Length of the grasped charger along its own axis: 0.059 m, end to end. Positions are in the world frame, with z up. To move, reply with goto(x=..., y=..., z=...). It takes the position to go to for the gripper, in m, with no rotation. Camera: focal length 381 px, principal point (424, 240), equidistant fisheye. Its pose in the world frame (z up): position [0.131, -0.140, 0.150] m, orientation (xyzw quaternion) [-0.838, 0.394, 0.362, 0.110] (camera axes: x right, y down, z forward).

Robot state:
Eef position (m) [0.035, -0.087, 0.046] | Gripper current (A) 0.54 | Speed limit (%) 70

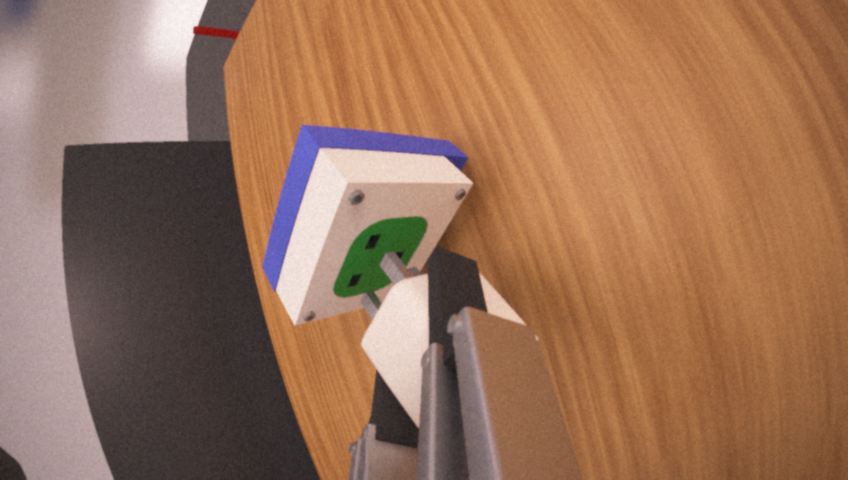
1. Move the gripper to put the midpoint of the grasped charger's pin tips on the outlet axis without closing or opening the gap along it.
goto(x=0.035, y=-0.087, z=0.046)
